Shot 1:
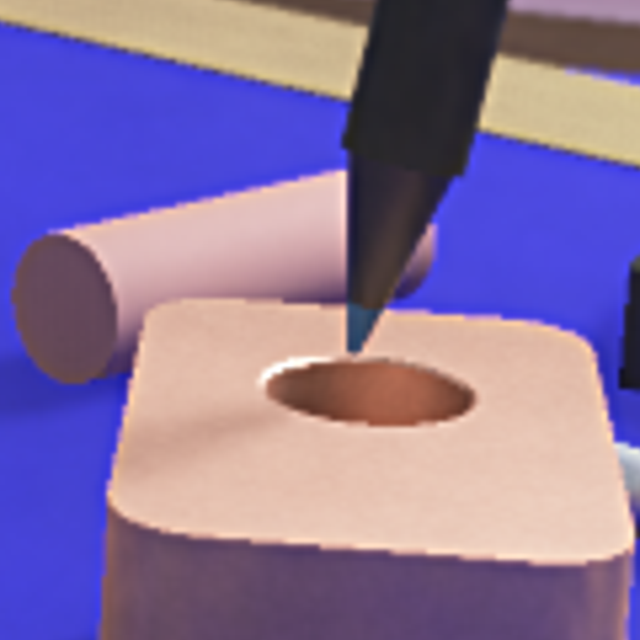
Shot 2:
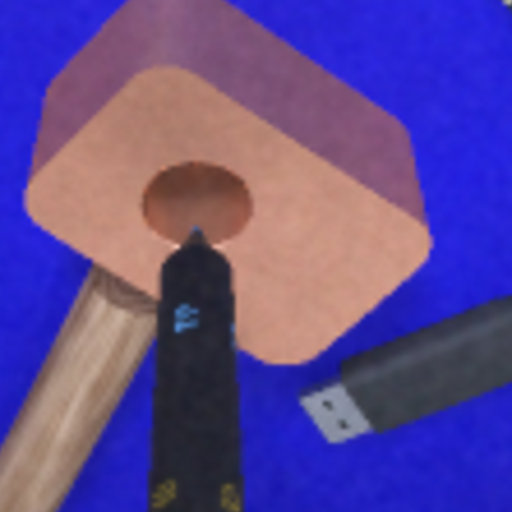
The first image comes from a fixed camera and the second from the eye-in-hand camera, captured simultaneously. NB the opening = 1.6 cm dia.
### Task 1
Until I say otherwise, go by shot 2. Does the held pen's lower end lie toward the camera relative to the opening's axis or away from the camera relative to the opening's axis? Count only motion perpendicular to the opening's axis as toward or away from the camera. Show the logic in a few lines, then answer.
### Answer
Shot 2: leading end at [196, 229], opening at [196, 207]
Shot 1: leading end at [353, 353], opening at [368, 389]
Let g be the gap along the axis, d the offset away from shot 2's camera, and s the offset to the right in shot 2
s ≈ 0.0 mm
In shot 2 it looks 3.3 mm out along the axis: 0.6 g + 0.8 d = 3.3
In shot 1 it looks 2.6 mm out along the axis: 0.95 g - 0.2 d - 0.24 s = 2.6
Solving: g = 3.1 mm, d = 1.8 mm
Final answer: Away
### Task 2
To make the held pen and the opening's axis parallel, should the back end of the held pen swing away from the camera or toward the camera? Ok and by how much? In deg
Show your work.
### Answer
Leading end at [196, 229]
50 mm back along its center line: [196, 413]
If it were straight, that would be at [189, 482]
The difference has a component of 61.9 px toward the camera
At about 5.71 px/mm, that's 61.9 / 5.71 = 10.8 mm
Its back end leans asin(10.8 / 50) = 12° that way, so its leading end points away from the camera
Final answer: Away, 12 degrees
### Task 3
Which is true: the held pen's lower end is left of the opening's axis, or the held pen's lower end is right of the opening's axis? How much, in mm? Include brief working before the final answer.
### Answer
Leading end at [196, 229], opening at [196, 207]
Gap along the axis ≈ 3.1 mm
Pushed straight in, it lands at [196, 216]
Its miss has a component of 0.3 px right
Scale that way ≈ 6.92 px/mm
Offset = 0.3 / 6.92 = 0.0 mm
Final answer: 0.0 mm
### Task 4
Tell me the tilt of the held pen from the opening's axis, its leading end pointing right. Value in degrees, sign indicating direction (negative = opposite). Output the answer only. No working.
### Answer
-1
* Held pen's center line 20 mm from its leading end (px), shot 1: [418, 97]
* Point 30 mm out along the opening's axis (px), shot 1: [395, 3]
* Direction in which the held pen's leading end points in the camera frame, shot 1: [-0.24, 0.97, 0.05]
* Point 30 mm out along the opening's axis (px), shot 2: [193, 344]
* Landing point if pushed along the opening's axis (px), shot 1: [350, 393]
